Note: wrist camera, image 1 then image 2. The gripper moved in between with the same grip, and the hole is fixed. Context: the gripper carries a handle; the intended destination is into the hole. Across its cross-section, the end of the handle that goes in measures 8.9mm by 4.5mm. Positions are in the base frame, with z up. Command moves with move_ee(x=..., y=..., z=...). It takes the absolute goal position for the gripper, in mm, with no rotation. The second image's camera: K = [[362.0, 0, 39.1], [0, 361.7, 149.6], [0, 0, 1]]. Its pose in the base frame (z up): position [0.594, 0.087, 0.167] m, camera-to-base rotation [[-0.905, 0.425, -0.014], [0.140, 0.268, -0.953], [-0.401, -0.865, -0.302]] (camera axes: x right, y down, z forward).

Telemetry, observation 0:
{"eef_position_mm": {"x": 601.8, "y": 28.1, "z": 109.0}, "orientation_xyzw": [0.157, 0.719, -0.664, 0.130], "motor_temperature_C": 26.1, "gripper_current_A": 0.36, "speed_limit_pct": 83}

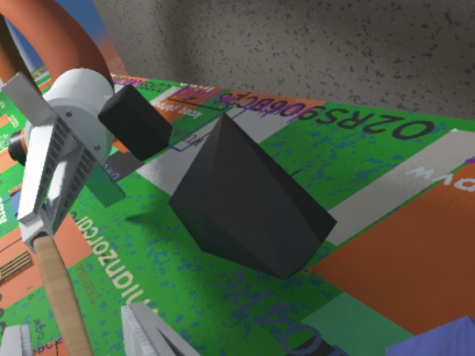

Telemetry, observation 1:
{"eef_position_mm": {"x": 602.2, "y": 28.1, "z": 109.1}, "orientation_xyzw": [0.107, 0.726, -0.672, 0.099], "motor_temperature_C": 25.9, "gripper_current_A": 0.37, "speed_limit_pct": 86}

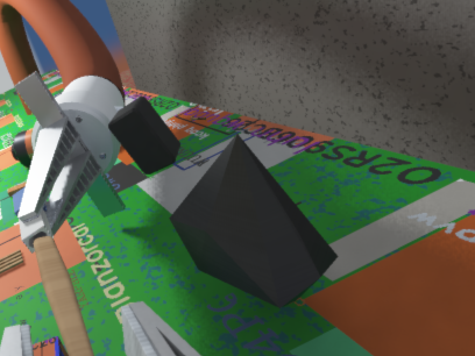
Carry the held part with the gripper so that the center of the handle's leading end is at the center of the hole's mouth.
move_ee(x=606.0, y=9.9, z=99.7)
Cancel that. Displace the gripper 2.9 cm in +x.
move_ee(x=631.2, y=28.1, z=109.1)
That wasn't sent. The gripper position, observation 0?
{"x": 601.8, "y": 28.1, "z": 109.0}
